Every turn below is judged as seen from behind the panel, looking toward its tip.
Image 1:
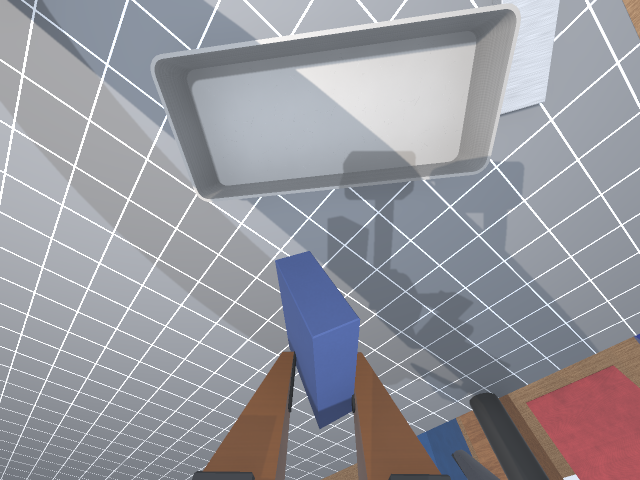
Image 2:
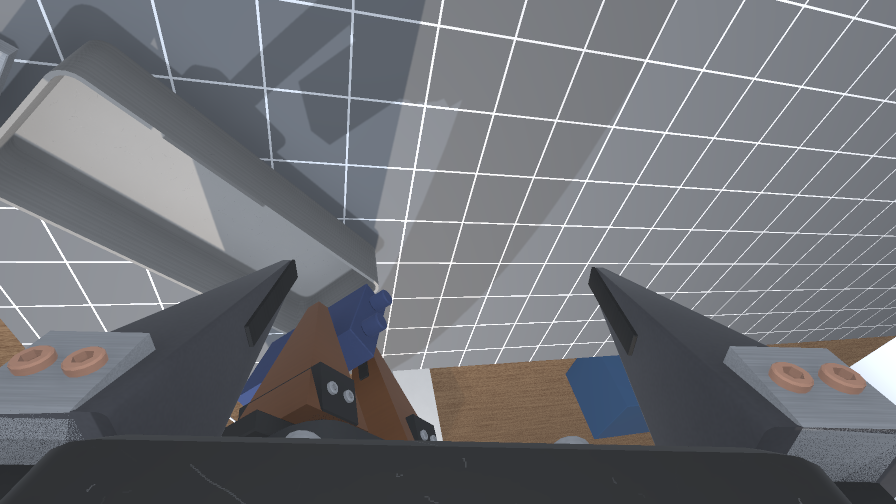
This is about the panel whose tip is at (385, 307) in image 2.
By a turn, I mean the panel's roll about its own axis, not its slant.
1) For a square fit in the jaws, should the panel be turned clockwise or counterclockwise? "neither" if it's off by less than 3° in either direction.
Clockwise
